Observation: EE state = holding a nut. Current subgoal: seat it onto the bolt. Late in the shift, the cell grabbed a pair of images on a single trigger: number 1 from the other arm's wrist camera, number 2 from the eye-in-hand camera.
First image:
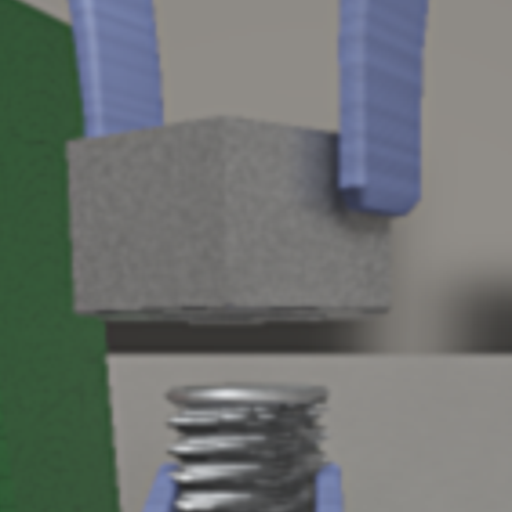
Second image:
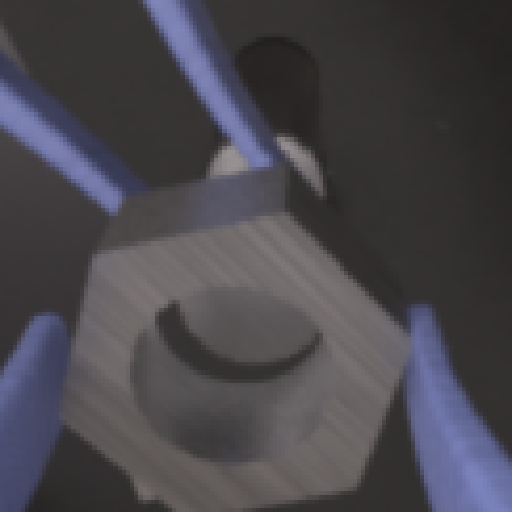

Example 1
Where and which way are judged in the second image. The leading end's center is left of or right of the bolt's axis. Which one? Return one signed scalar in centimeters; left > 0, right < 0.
0.19

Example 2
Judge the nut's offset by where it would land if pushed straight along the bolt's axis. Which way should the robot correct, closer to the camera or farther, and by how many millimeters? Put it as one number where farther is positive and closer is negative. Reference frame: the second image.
+2.9 mm

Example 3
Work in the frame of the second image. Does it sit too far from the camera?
No.
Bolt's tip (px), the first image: (247, 387)
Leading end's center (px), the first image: (238, 316)
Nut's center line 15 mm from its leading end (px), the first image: (235, 203)
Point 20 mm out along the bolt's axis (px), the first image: (244, 242)
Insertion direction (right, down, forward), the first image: [0.01, 0.99, 0.13]
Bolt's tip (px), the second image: (255, 298)
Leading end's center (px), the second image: (241, 307)
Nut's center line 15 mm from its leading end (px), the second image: (235, 357)
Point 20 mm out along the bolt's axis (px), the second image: (249, 361)
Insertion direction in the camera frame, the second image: [-0.02, -0.42, 0.91]
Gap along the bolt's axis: 0.98 cm
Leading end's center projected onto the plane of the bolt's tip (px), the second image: (244, 279)
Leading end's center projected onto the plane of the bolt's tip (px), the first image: (239, 388)

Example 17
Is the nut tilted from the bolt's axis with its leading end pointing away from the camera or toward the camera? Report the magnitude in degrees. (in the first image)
0°
